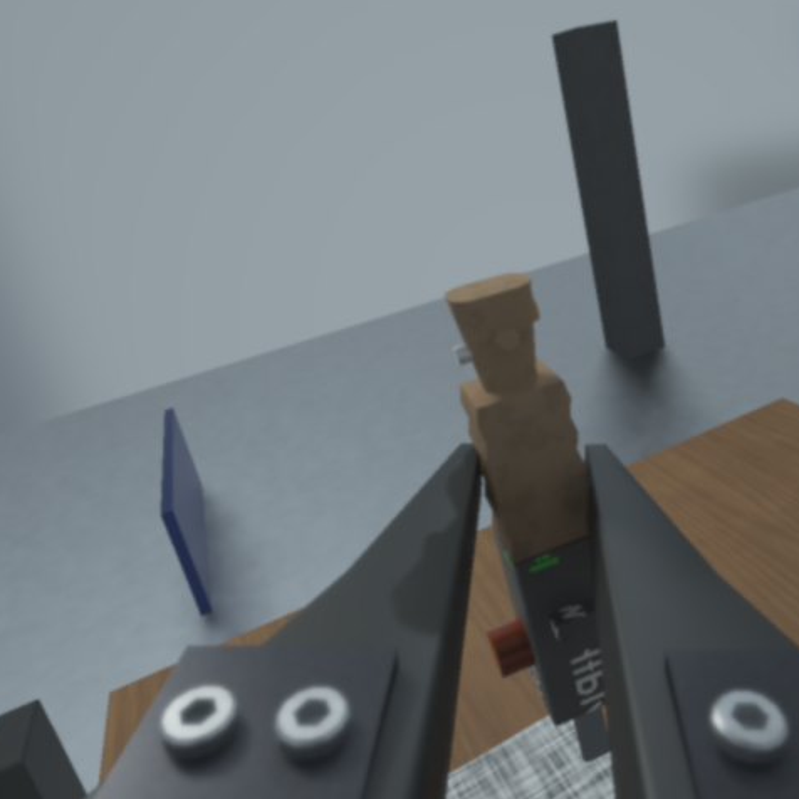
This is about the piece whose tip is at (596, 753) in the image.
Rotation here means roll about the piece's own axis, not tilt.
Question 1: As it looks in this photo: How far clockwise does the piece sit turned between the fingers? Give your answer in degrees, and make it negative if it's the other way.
-19
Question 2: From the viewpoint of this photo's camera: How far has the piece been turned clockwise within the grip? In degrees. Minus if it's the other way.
-19
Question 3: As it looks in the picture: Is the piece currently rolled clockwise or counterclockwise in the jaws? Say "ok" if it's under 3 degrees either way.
counterclockwise
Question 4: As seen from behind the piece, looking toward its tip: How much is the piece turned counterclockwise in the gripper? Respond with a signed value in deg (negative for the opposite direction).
19
